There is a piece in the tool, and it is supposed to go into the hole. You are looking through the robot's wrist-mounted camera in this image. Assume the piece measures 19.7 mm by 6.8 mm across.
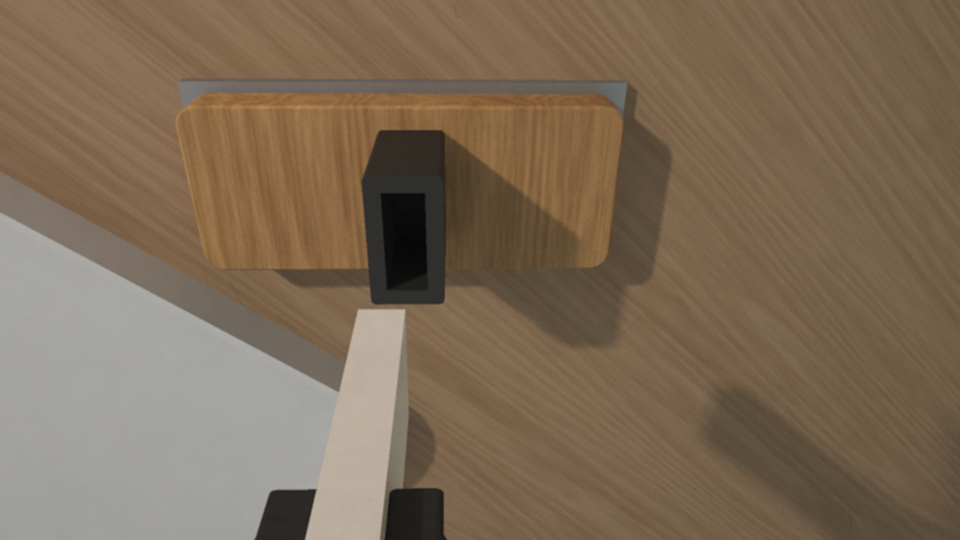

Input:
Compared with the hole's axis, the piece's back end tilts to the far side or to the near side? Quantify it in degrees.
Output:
0°

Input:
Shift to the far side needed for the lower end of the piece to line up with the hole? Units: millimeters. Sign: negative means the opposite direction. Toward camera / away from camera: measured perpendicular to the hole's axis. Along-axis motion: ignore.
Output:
-3.2

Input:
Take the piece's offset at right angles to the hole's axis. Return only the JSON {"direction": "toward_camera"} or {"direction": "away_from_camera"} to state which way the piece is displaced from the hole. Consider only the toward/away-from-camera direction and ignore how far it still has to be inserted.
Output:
{"direction": "away_from_camera"}

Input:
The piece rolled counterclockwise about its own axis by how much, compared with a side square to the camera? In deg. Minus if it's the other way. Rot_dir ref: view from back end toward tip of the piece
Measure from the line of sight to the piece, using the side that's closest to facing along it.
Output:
9

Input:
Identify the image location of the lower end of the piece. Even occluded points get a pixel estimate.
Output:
(385, 360)

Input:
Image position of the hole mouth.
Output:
(405, 243)

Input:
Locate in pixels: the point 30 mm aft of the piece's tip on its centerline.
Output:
(362, 520)

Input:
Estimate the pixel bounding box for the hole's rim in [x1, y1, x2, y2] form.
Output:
[380, 193, 428, 290]

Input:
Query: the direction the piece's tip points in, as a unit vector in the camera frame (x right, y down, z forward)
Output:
[-0.03, -0.49, 0.87]

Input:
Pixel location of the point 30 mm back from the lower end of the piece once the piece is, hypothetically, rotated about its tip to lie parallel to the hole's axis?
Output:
(360, 521)

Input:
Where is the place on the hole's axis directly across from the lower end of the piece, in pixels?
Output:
(390, 344)

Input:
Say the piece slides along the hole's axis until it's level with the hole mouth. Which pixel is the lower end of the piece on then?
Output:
(400, 257)
